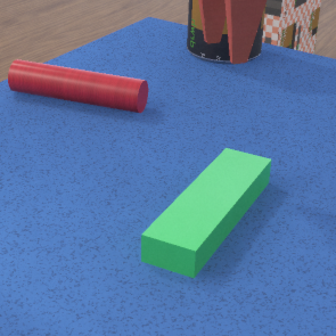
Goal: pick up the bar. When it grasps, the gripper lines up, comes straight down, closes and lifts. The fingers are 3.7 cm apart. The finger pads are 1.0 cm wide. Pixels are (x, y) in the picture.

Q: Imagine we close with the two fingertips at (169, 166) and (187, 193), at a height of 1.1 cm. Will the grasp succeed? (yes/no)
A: no
